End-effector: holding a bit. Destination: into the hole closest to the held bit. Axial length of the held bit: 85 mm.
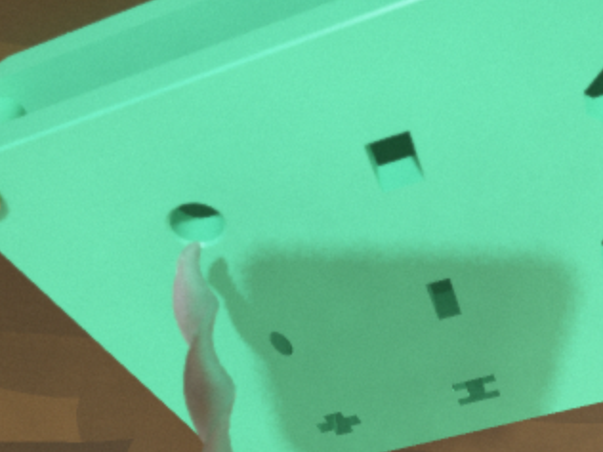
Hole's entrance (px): (196, 225)
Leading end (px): (188, 257)
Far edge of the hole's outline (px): (195, 244)
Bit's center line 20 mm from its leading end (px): (203, 351)
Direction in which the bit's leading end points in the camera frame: [-0.27, -0.69, 0.67]
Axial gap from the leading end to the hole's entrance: 9.3 mm
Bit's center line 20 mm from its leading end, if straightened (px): (178, 364)
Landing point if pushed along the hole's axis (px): (192, 215)
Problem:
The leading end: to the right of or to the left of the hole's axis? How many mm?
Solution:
0.8 mm left
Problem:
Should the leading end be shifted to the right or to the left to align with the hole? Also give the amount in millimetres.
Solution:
0.8 mm right
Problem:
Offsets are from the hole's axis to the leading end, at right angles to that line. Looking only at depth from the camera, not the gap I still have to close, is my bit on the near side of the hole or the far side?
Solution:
It's on the near side.
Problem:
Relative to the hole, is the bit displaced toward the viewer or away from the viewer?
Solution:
Toward the viewer
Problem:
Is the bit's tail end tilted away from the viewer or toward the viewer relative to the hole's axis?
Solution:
Toward
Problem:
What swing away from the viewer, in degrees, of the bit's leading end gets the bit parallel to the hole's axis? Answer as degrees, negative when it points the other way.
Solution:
-8
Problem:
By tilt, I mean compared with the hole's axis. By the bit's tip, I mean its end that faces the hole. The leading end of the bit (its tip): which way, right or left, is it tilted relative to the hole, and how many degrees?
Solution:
Left, 9°
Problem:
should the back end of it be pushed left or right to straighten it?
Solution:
left
